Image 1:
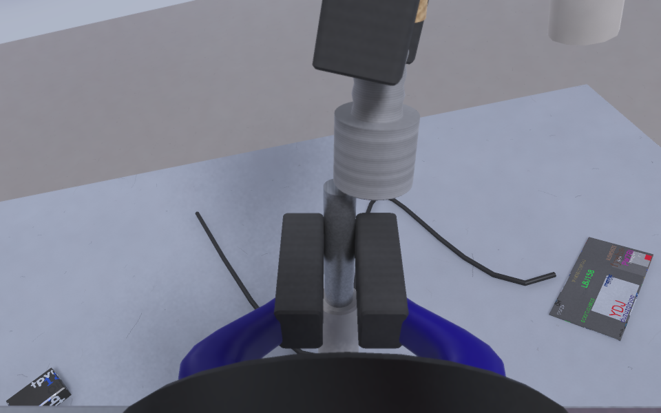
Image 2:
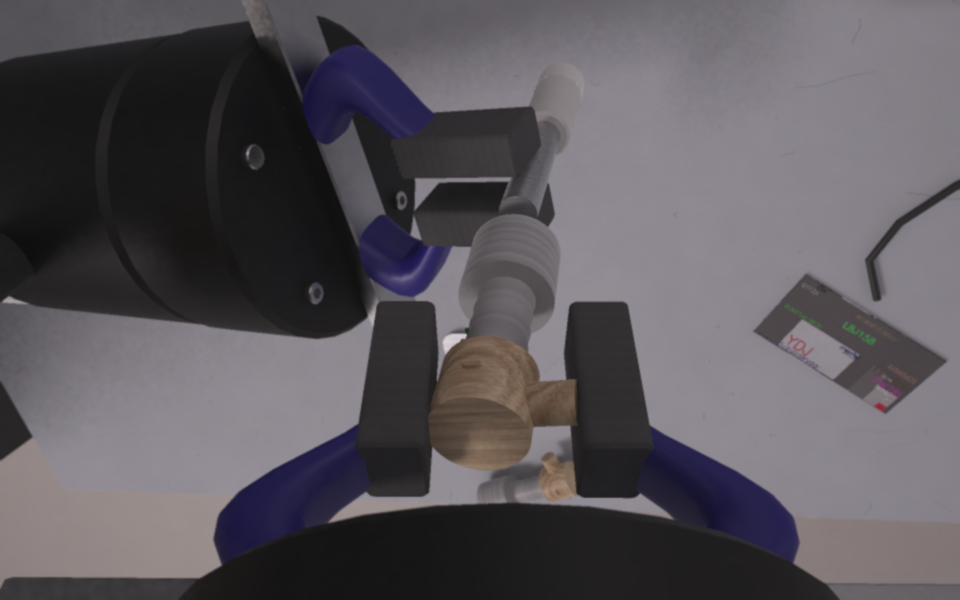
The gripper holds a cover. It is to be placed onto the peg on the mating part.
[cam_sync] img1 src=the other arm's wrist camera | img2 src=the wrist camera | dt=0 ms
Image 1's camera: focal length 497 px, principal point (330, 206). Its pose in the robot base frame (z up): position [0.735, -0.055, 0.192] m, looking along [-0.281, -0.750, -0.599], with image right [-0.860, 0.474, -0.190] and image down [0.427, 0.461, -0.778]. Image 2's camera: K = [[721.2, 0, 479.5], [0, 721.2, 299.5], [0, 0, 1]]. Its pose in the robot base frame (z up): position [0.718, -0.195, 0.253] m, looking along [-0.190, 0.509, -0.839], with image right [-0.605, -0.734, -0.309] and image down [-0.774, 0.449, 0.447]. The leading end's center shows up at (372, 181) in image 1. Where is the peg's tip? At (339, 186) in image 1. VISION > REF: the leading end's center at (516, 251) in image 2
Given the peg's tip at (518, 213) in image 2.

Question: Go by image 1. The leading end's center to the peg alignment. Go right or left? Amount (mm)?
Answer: left, 7 mm
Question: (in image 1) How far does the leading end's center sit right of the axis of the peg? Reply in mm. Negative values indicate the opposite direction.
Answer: 7
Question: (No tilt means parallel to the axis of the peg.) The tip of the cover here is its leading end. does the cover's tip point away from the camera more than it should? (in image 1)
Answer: no
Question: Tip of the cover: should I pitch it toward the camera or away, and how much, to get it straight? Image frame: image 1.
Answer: Away, 3.3°
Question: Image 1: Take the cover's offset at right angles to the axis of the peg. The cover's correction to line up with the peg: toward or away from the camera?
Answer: Away
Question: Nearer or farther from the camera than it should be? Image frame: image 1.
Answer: nearer
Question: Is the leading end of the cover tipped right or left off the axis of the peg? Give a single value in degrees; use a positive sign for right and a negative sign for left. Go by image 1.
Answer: -0.6
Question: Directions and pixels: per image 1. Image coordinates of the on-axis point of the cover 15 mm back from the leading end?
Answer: (376, 115)
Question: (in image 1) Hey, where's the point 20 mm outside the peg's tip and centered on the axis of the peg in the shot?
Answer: (340, 100)
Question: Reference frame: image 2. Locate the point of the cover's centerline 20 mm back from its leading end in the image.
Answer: (502, 317)
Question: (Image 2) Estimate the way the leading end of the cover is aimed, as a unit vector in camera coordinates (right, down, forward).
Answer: [0.16, -0.61, 0.78]
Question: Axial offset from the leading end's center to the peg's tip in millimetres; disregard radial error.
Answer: 2 mm
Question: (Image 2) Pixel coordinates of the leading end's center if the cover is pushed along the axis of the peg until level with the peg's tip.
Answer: (518, 245)
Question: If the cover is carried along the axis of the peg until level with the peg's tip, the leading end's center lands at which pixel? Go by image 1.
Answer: (372, 189)
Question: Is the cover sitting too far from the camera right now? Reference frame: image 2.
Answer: Yes
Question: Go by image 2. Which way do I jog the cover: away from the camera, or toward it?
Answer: toward
